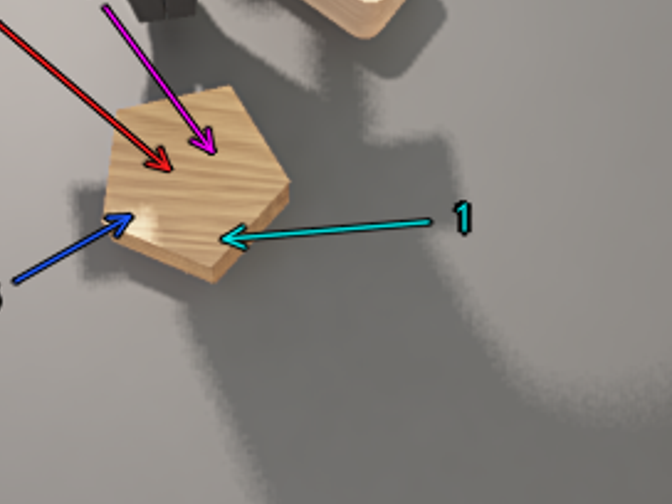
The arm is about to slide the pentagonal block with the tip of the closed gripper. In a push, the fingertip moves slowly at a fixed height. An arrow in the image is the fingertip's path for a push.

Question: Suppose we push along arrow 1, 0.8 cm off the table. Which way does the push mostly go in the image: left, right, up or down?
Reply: left

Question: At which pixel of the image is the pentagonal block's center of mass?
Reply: (192, 183)

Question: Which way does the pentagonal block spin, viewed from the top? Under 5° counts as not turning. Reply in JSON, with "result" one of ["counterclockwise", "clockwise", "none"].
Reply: {"result": "clockwise"}
